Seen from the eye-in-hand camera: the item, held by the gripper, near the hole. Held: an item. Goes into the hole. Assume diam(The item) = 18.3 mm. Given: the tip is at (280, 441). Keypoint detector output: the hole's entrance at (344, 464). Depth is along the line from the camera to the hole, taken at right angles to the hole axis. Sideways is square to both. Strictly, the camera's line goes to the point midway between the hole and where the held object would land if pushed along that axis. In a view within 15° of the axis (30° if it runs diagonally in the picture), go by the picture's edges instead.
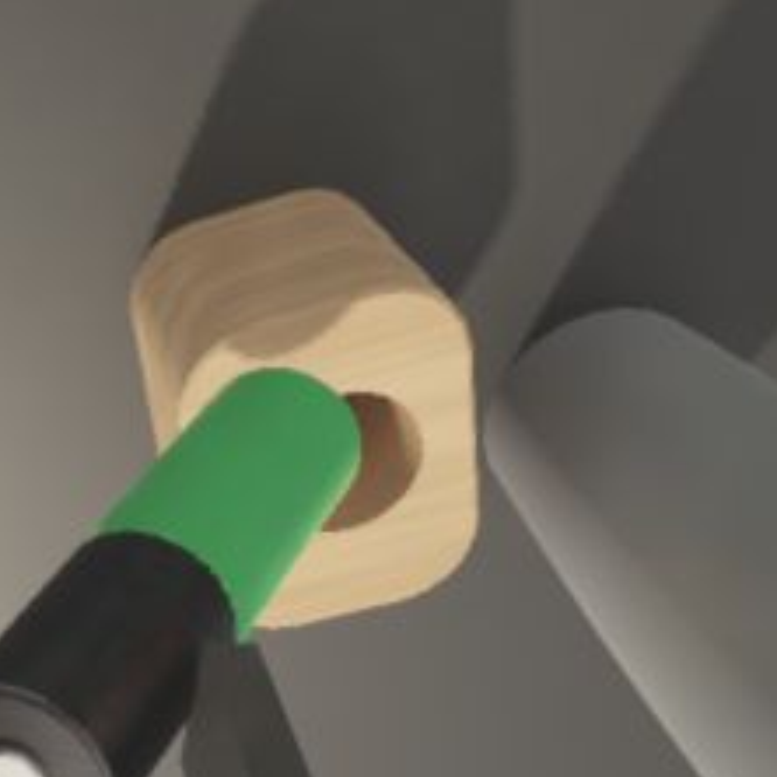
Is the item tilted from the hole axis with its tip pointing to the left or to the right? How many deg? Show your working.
Tip at (280, 441)
50 mm back along its center line: (92, 680)
If it were straight, that would be at (420, 694)
The difference has a component of 275.4 px to the left
At about 11.64 px/mm, that's 275.4 / 11.64 = 23.7 mm
Its rear end leans asin(23.7 / 50) = 28° that way, so its tip points to the right
Answer: Right, 28°

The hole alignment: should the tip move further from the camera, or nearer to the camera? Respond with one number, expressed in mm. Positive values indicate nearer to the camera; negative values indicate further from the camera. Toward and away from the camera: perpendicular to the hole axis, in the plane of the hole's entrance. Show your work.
Tip at (280, 441), hole at (344, 464)
Gap along the axis ≈ 16.2 mm
Pushed straight in, it lands at (248, 384)
Its miss has a component of 117.0 px nearer to the camera
Scale that way ≈ 6.94 px/mm
Offset = 117.0 / 6.94 = 16.9 mm
Answer: -16.9

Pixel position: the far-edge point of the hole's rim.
(375, 518)
